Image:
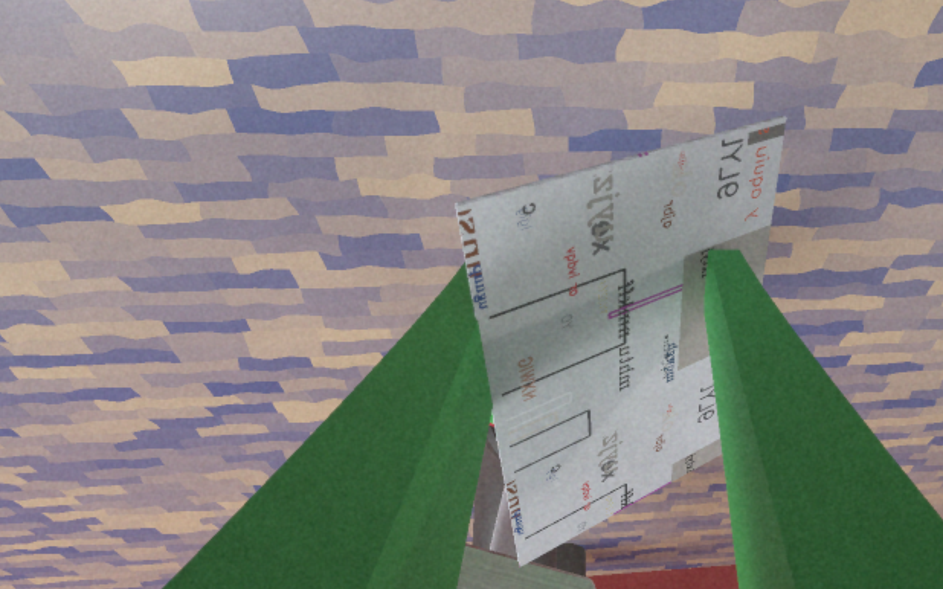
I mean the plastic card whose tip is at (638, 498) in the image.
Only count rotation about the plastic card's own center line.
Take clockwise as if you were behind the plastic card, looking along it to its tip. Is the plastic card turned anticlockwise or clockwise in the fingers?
Anticlockwise

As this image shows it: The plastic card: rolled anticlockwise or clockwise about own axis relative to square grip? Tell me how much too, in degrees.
Anticlockwise, 28°

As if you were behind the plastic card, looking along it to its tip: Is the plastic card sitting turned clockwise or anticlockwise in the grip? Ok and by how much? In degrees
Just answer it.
Anticlockwise, 28°
